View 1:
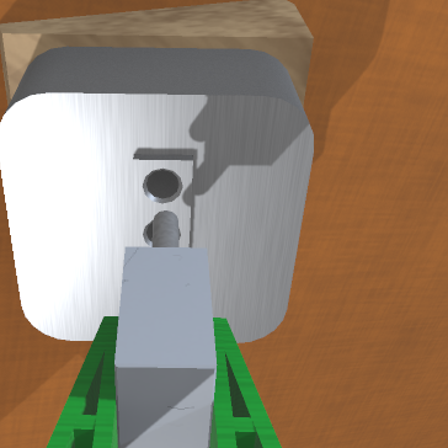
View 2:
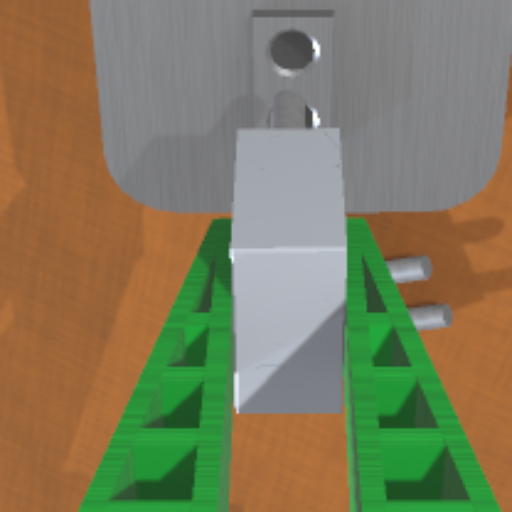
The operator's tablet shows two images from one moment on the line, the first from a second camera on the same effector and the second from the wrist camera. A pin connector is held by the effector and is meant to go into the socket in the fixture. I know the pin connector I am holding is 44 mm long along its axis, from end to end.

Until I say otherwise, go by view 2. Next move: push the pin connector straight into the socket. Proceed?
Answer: Yes. It's lined up and straight, so guide it straight in.
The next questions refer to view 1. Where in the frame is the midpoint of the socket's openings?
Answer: (162, 211)
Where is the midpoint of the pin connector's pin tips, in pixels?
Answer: (165, 247)
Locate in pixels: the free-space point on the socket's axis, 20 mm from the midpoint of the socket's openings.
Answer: (161, 268)
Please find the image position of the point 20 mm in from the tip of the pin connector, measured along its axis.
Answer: (164, 316)
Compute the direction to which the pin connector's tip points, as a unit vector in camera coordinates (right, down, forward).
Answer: [0.01, -0.59, 0.80]
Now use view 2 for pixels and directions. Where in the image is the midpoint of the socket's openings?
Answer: (292, 88)
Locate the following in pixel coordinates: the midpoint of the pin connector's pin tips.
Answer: (288, 139)
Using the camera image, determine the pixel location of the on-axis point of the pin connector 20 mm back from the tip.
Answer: (288, 219)
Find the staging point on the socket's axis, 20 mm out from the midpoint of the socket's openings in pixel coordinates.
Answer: (293, 157)
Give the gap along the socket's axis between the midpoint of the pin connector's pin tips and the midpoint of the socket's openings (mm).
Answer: 14.2
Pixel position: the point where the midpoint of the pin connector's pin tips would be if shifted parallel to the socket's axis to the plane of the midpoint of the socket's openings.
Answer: (288, 91)
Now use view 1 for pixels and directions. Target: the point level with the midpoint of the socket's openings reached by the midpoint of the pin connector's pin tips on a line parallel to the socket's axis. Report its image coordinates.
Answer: (165, 208)
